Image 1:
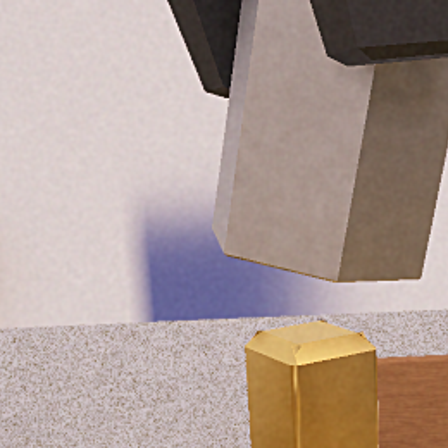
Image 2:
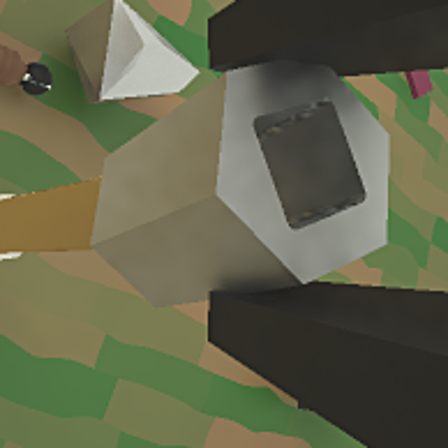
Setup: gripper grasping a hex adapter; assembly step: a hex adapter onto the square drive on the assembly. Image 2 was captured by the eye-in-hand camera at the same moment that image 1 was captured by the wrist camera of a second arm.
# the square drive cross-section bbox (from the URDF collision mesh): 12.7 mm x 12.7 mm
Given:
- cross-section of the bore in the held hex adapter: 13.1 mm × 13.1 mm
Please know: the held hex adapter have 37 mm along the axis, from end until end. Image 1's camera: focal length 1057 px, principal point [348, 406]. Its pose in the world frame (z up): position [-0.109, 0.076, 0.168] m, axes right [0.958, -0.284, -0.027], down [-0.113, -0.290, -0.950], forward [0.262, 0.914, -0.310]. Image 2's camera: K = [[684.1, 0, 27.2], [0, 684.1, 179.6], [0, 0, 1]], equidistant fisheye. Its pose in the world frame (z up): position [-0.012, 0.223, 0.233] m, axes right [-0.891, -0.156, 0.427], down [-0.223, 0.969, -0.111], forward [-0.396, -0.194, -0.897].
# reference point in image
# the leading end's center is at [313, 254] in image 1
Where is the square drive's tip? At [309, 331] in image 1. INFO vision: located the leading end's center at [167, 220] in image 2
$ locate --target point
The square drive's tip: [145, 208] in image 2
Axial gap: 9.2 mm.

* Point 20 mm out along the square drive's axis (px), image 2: [222, 197]
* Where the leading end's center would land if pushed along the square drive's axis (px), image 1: [316, 325]

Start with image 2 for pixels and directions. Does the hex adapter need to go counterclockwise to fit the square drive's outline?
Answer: No

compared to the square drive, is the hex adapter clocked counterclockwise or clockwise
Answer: counterclockwise

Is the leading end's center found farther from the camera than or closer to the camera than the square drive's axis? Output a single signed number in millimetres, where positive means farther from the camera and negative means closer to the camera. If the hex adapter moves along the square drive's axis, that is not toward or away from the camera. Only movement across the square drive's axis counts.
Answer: -2.6

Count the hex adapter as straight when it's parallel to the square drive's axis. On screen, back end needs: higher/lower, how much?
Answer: Lower, 7.7°

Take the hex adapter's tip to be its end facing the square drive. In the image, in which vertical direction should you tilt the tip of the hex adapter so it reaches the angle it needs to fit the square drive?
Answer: Up
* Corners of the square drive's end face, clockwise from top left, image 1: [252, 330], [321, 318], [367, 333], [295, 346]
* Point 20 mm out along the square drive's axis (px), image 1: [302, 170]

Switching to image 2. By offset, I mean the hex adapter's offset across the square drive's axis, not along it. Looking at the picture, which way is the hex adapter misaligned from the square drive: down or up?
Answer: Down

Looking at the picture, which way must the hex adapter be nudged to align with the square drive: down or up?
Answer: Up
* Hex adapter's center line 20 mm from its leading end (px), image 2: [234, 193]

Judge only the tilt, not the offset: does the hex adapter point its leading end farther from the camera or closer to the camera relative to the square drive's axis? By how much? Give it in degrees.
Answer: 8.8° farther

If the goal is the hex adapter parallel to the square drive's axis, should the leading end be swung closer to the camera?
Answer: Yes
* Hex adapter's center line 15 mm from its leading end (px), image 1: [333, 134]
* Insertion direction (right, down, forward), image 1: [0.03, 0.95, 0.31]
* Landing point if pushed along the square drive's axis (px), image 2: [135, 223]
